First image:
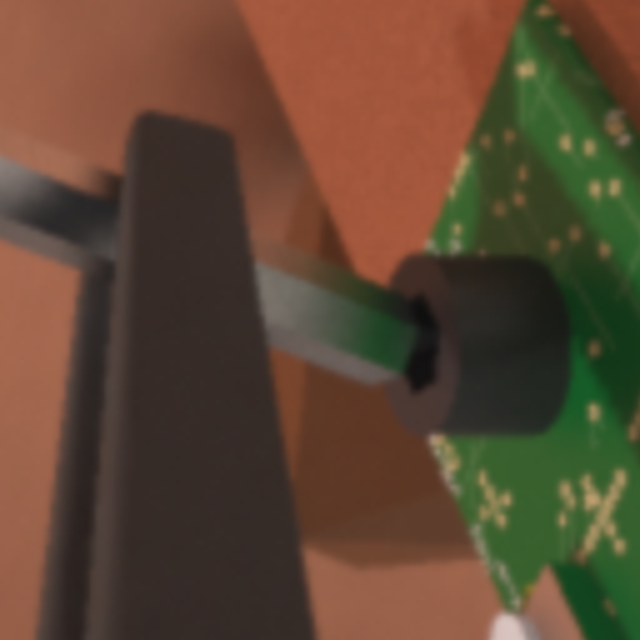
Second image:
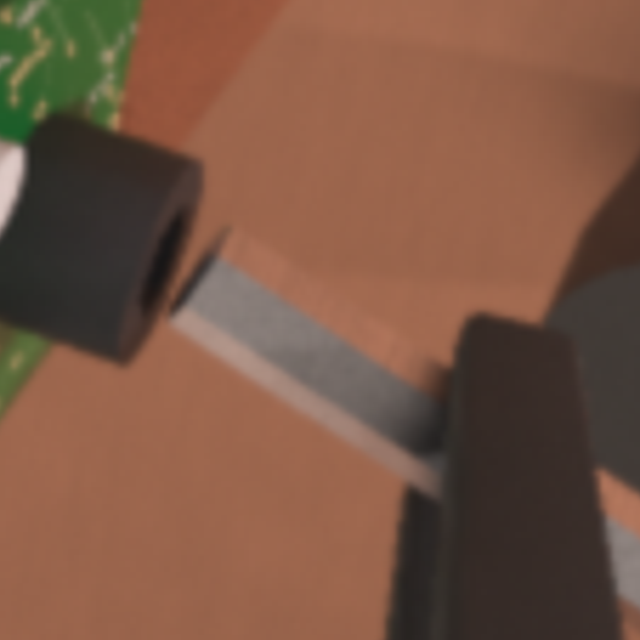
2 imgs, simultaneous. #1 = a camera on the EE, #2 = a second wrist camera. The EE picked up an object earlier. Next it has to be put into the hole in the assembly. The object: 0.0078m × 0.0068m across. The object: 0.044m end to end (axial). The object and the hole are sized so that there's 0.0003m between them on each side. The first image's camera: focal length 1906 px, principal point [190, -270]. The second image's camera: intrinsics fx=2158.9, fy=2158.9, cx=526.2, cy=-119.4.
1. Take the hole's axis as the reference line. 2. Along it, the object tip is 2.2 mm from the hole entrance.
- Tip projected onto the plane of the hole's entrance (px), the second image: [164, 259]
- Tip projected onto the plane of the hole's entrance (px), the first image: [416, 341]
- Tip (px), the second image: [195, 269]
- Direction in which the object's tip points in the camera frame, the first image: [0.81, 0.44, 0.40]
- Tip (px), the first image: [392, 341]
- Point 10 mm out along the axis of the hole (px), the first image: [307, 341]
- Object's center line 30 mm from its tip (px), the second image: [556, 510]
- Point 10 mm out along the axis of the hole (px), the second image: [302, 311]
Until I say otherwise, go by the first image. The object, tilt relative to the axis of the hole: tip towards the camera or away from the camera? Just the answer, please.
Away
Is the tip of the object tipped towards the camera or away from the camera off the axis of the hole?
Away
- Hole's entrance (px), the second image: [162, 262]
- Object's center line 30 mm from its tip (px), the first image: [93, 219]
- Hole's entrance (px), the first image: [417, 343]
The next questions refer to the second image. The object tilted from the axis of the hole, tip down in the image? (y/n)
No
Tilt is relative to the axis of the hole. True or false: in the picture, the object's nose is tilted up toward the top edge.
True
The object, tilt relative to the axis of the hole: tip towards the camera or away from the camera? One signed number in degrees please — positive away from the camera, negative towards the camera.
-15
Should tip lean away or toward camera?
away
